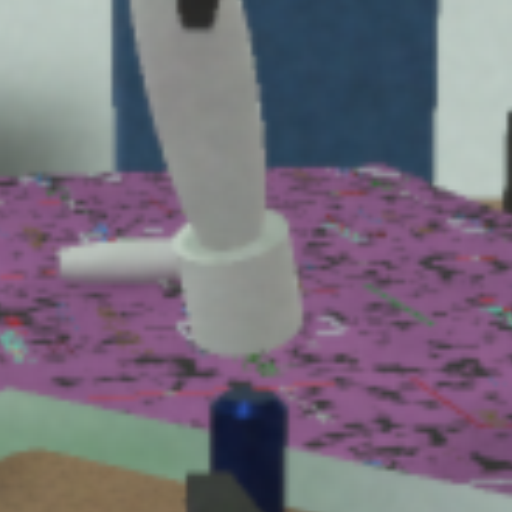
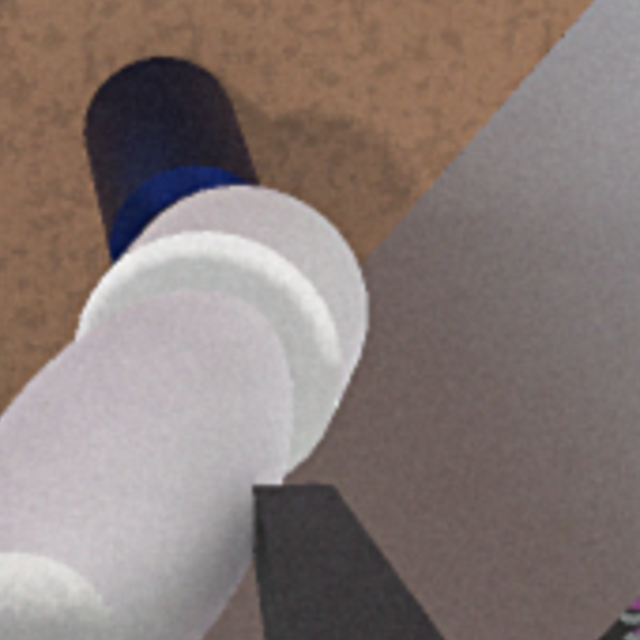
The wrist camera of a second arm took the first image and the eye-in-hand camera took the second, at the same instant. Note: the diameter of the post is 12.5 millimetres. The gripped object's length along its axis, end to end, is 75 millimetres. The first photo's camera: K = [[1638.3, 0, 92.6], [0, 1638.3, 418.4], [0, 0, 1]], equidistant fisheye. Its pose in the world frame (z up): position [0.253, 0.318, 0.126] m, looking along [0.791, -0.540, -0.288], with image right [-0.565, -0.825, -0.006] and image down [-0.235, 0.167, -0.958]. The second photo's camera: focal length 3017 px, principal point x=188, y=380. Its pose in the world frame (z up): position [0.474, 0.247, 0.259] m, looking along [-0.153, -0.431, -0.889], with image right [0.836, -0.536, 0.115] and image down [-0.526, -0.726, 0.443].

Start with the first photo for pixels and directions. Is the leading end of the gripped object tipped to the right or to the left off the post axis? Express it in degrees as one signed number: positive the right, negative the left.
10
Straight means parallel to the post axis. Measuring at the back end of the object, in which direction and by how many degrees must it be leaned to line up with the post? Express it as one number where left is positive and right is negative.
-10°
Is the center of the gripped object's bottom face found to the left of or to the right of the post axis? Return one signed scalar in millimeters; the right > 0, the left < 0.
0
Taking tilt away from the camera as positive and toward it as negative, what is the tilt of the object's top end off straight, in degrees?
-17°
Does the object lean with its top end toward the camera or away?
toward
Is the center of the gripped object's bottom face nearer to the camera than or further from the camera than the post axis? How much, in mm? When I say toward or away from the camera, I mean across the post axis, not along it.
further, 2 mm
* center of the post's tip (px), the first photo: x=249, y=394
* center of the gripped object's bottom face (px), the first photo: x=248, y=327
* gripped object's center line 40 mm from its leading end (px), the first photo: x=204, y=97
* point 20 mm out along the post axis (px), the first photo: x=252, y=271
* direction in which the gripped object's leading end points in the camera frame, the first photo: [0.21, 0.82, 0.54]
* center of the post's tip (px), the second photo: x=195, y=252
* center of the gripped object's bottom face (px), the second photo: x=243, y=309
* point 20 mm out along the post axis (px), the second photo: x=229, y=371
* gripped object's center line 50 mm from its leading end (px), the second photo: x=114, y=508
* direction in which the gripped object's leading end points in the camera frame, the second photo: [0.16, -0.24, 0.96]
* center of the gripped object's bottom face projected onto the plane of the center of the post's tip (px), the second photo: x=224, y=249
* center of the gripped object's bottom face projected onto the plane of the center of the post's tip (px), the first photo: x=246, y=391
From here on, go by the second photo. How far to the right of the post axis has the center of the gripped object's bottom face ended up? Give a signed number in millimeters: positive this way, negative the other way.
2
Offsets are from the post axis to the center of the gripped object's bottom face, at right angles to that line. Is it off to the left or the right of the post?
right
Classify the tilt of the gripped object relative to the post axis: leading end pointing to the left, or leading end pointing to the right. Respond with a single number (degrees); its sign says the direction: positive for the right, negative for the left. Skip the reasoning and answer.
12
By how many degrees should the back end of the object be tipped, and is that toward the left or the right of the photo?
12°, toward the right.
